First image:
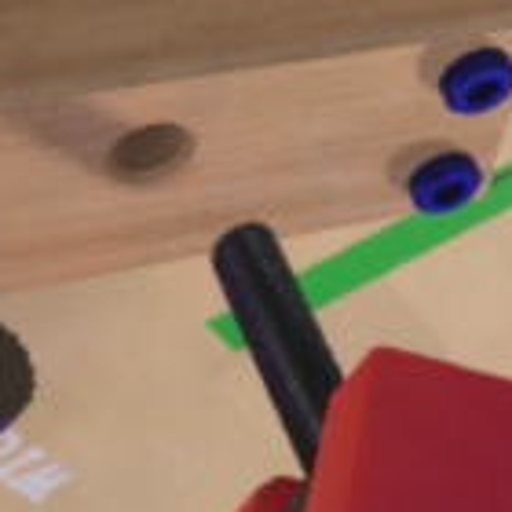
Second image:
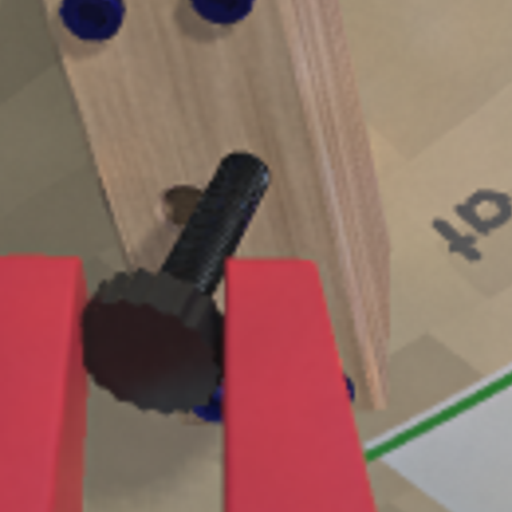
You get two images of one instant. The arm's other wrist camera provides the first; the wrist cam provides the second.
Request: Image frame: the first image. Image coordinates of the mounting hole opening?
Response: [151, 153]

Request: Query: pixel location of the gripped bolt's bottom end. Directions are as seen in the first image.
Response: [241, 246]

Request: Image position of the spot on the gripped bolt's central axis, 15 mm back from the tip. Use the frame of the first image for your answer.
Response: [319, 414]

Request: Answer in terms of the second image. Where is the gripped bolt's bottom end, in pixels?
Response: [245, 172]

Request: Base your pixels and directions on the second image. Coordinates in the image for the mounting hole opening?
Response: [186, 210]

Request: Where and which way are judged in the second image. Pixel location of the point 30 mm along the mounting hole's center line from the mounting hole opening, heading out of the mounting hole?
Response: [133, 435]

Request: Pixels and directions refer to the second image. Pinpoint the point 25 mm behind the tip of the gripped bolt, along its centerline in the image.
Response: [149, 350]

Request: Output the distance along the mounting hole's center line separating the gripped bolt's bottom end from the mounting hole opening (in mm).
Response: 3.7 mm

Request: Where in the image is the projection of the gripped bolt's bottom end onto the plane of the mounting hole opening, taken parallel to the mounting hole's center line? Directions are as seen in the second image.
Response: [249, 149]

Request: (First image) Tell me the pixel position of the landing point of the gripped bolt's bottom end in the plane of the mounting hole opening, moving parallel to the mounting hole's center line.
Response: [228, 204]

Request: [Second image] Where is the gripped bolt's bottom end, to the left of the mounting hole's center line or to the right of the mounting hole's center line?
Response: right

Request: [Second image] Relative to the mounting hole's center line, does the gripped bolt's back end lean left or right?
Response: left

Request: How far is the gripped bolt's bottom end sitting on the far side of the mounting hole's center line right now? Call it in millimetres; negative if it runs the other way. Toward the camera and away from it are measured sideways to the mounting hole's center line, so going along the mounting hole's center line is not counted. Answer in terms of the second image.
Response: -8.8

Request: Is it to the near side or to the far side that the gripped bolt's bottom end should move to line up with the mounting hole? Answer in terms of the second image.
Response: far side

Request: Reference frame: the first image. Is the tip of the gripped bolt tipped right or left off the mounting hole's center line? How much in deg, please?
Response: left, 6 deg

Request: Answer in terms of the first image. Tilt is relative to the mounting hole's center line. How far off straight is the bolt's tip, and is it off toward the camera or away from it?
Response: 9°, away from the camera
